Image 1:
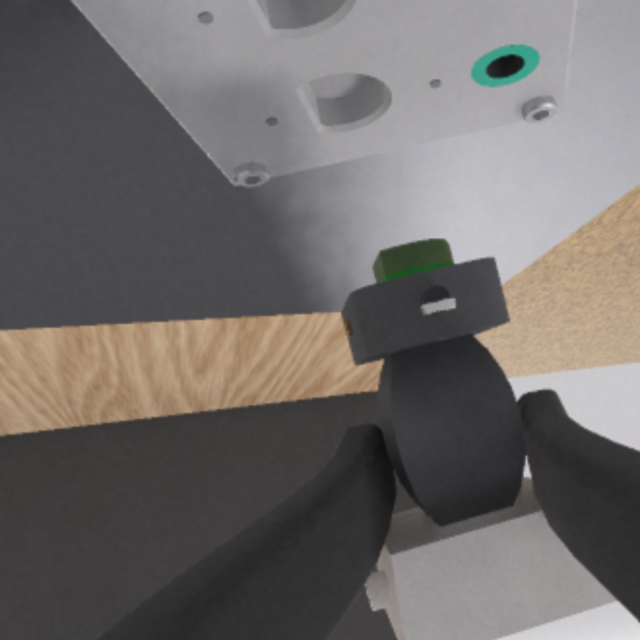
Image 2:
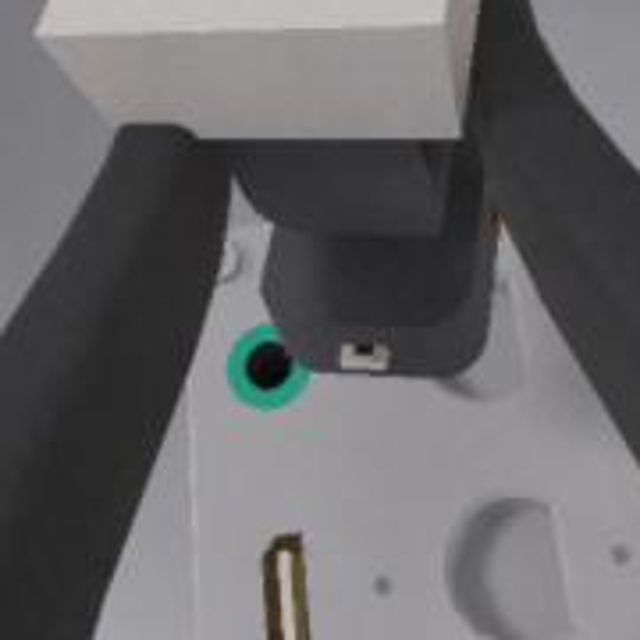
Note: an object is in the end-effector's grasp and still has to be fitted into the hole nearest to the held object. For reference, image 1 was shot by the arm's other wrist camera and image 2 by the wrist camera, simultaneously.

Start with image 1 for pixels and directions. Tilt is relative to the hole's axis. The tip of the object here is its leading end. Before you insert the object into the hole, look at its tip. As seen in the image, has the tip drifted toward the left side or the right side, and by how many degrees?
The left side, 4 degrees
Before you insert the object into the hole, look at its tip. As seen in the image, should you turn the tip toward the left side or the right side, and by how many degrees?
The right side, 4 degrees
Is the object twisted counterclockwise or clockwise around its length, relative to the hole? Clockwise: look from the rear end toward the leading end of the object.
clockwise
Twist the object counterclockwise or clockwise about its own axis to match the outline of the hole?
counterclockwise
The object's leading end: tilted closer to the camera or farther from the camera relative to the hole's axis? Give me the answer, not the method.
closer
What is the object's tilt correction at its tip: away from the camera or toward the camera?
The tip needs 11° away from the camera.
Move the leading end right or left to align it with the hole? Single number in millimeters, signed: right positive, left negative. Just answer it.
-6.0
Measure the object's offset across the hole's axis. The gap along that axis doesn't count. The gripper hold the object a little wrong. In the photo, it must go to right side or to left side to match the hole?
Left side
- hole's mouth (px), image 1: (339, 104)
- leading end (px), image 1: (401, 251)
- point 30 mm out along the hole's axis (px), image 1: (369, 272)
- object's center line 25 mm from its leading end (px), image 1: (438, 395)
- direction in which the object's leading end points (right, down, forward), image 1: [-0.25, -0.96, -0.12]
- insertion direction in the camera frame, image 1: [-0.18, -0.98, 0.07]
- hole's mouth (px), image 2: (481, 333)
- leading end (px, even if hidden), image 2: (411, 260)
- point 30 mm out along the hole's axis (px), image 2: (459, 242)
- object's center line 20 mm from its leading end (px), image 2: (375, 157)
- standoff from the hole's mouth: 27.9 mm
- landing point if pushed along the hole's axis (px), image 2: (436, 343)
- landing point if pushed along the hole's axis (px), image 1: (372, 95)
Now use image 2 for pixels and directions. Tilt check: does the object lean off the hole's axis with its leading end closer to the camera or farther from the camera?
closer
